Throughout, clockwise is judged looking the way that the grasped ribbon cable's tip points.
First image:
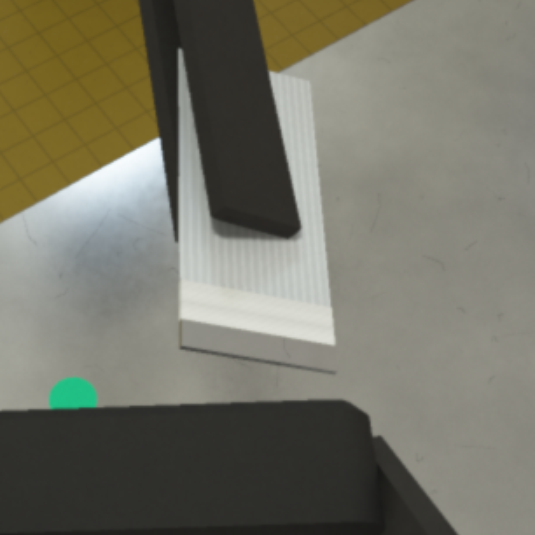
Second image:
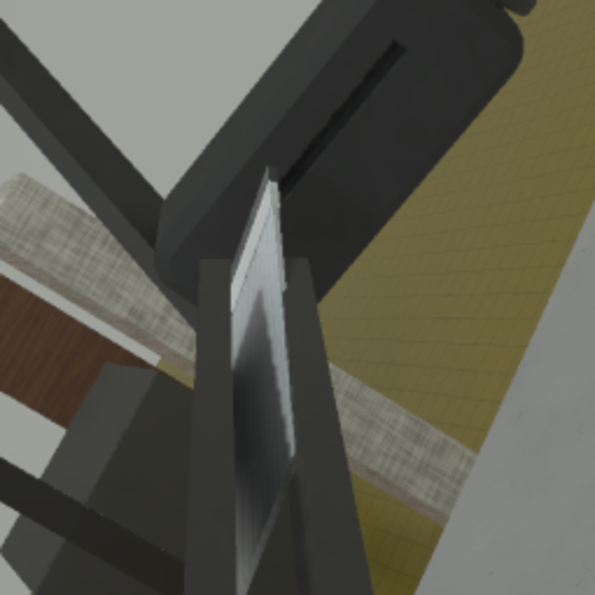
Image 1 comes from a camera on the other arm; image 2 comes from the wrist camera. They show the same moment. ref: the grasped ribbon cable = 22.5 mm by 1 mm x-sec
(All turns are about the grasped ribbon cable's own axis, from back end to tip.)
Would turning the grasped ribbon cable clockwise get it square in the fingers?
No
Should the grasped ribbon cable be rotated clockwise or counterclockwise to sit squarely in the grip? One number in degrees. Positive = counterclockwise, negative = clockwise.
18.1
